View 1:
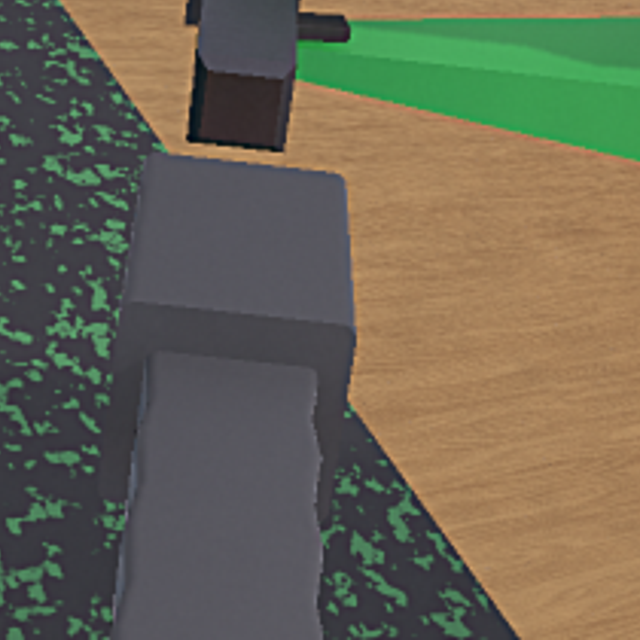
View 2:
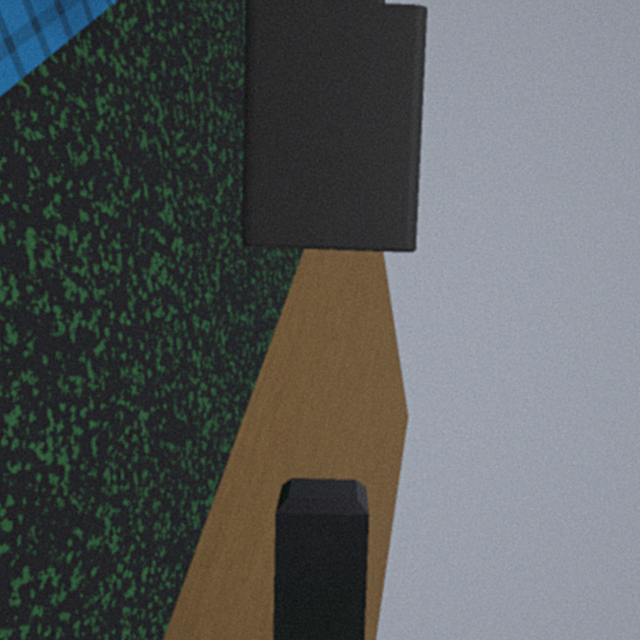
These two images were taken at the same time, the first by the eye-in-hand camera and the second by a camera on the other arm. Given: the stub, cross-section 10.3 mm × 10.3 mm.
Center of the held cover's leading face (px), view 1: (234,250)
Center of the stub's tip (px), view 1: (240,108)
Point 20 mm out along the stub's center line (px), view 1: (236,207)
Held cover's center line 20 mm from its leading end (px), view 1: (227,388)
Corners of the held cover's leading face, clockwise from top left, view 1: (144,148), (348,172), (320,348), (123,326)
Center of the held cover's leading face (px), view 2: (329,249)
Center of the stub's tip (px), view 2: (323,488)
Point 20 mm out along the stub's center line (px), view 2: (328,315)
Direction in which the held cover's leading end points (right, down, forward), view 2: [-0.04, 0.99, 0.14]
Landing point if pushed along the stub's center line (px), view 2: (323,488)
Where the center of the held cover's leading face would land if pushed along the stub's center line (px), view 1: (240,109)
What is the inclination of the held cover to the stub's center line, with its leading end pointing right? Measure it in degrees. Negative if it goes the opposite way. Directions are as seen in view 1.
0
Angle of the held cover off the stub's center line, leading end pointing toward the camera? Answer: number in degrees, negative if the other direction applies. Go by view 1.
0
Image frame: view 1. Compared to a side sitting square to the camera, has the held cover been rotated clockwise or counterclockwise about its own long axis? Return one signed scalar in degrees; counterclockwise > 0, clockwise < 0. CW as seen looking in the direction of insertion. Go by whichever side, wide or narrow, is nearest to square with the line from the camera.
-4
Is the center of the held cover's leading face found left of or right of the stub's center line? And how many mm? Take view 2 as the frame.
0 mm
